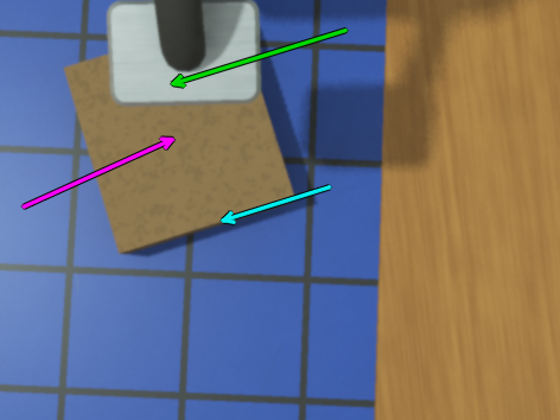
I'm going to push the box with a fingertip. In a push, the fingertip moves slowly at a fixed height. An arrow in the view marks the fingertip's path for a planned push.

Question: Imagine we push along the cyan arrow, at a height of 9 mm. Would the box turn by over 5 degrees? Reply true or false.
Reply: true
